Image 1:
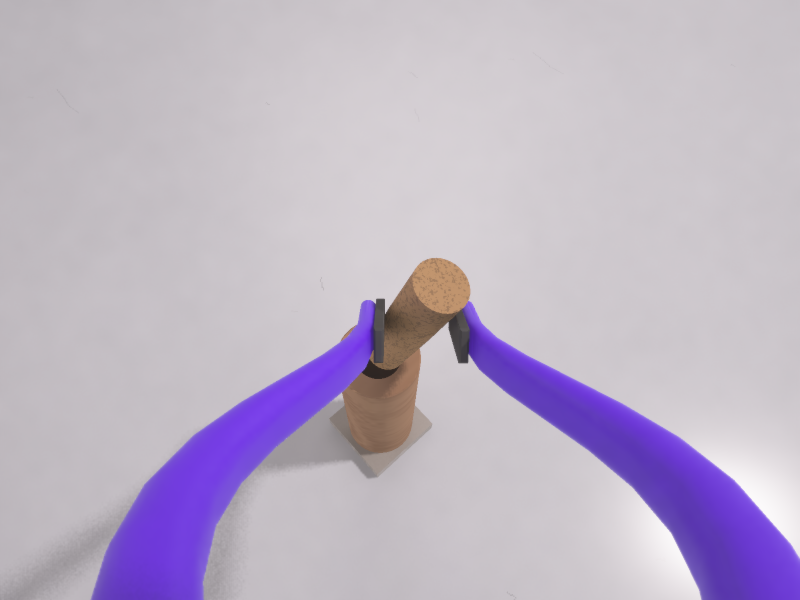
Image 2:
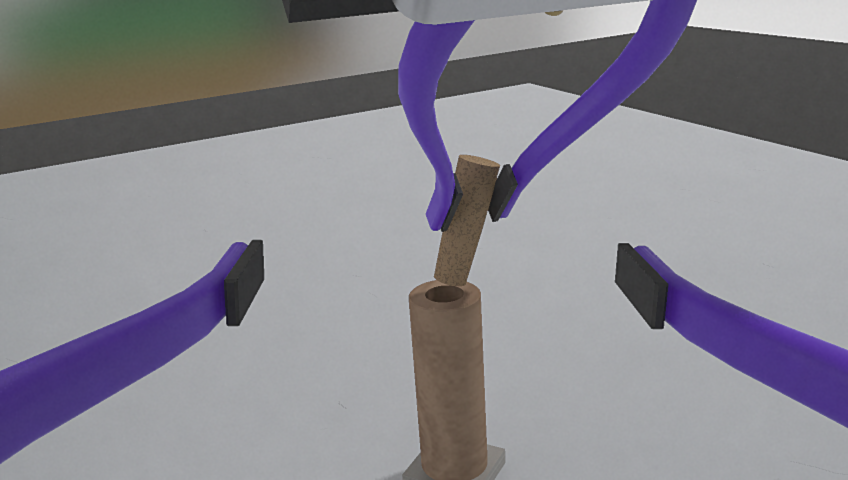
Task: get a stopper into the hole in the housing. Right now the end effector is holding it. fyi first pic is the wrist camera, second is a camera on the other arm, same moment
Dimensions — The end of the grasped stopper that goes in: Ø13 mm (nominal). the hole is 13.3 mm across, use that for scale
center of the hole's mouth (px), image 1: (378, 357)
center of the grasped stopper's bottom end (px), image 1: (386, 350)
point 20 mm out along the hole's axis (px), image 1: (377, 328)
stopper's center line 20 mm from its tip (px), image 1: (409, 323)
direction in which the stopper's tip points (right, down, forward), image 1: [-0.31, 0.42, 0.85]
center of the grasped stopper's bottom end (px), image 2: (449, 279)
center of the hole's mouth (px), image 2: (444, 293)
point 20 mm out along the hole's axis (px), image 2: (441, 238)
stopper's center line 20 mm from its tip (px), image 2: (463, 224)
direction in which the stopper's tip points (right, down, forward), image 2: [-0.22, 0.94, 0.28]
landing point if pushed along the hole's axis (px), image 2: (450, 292)
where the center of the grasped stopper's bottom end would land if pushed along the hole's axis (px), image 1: (386, 356)
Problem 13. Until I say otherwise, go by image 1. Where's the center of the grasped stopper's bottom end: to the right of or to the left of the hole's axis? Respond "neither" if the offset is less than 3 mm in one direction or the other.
neither
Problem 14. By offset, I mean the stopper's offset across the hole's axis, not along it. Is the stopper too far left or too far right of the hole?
right
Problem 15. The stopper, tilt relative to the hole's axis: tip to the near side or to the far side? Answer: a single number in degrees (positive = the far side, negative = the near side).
1
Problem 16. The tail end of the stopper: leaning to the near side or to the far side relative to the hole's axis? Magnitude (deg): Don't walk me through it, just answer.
1° to the near side
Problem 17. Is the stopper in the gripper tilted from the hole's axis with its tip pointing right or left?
left
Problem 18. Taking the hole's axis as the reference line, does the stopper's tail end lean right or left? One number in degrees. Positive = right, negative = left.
17
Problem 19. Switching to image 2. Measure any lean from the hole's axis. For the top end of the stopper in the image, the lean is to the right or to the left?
right
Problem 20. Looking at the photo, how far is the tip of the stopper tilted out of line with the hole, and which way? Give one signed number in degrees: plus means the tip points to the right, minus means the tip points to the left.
-16°
